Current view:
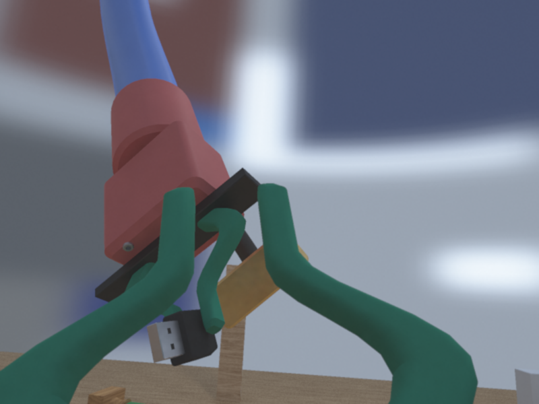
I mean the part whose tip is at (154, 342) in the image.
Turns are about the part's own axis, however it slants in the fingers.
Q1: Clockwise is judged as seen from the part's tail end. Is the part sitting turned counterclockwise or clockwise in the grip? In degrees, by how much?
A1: Counterclockwise, 14°
